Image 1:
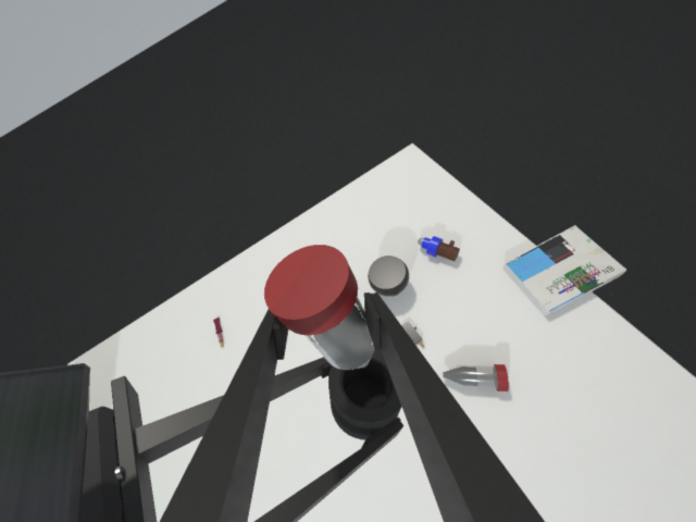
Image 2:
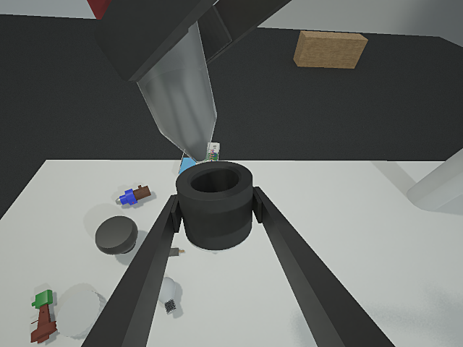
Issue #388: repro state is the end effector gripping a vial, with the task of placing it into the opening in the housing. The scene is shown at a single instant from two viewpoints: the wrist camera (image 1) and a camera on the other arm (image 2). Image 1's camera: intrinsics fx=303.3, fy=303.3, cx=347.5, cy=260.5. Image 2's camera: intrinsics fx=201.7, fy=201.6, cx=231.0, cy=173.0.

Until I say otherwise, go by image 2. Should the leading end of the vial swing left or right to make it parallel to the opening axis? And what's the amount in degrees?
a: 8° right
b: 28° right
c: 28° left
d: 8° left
d
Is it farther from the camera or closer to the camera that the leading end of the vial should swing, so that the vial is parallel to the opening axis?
Closer
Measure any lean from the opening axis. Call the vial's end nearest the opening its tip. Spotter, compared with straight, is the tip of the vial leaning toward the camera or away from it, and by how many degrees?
Away from the camera, 16°
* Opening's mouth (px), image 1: [367, 380]
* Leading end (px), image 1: [362, 361]
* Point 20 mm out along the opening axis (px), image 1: [370, 363]
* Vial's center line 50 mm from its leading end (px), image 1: [327, 310]
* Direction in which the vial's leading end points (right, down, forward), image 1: [0.30, 0.62, 0.72]
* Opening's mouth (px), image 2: [214, 177]
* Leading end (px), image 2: [201, 159]
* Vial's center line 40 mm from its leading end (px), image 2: [173, 77]
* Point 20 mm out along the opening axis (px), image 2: [211, 141]
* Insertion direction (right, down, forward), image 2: [0.04, 0.87, 0.49]
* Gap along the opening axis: 10.9 mm
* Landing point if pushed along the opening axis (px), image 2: [203, 177]
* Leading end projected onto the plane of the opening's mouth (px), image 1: [362, 370]
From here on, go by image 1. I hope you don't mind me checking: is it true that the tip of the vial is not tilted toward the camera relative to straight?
Yes
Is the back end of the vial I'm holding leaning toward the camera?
Yes.
